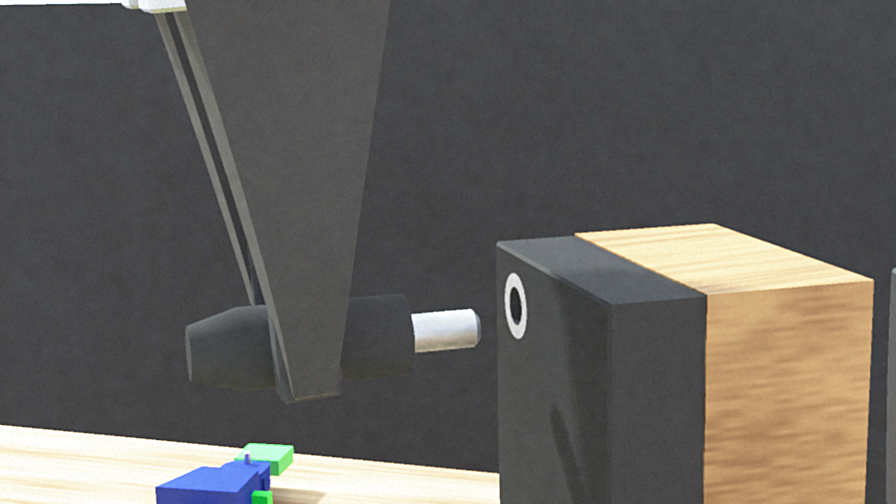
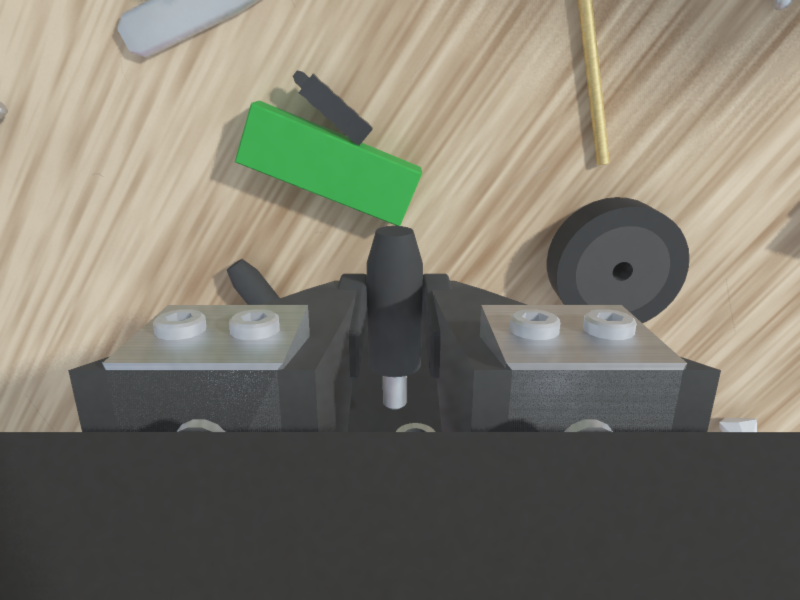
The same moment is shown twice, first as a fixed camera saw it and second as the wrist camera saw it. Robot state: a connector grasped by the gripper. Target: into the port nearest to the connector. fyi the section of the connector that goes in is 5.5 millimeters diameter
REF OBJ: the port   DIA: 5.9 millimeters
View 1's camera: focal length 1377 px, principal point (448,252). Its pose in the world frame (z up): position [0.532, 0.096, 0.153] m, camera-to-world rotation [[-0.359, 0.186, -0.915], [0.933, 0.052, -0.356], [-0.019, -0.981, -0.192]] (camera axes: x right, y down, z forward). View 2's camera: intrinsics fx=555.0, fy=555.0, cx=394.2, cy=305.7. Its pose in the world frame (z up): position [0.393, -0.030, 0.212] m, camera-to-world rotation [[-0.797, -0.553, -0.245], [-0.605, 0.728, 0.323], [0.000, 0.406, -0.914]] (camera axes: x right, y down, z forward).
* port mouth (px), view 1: (515,305)
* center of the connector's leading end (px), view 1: (477,327)
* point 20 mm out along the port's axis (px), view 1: (387,317)
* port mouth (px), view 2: (415,435)
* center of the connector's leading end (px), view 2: (394,404)
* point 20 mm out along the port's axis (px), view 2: (417,362)
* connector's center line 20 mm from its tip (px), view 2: (394,327)
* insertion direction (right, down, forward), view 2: [0.00, 0.91, 0.41]
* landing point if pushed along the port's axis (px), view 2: (394,431)
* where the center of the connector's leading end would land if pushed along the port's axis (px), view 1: (526,323)
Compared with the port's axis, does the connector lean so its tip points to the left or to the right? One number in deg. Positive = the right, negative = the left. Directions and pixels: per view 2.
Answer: 0
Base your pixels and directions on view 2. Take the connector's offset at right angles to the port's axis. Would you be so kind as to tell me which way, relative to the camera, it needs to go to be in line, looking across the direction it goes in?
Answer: Toward the camera
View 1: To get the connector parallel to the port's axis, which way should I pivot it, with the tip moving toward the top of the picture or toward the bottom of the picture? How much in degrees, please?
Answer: 0°
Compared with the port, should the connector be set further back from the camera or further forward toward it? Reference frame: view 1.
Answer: Further back
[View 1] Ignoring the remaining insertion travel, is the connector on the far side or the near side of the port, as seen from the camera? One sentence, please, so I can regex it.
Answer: It is on the near side.
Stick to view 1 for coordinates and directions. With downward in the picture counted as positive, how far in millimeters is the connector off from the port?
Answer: +2.7 mm
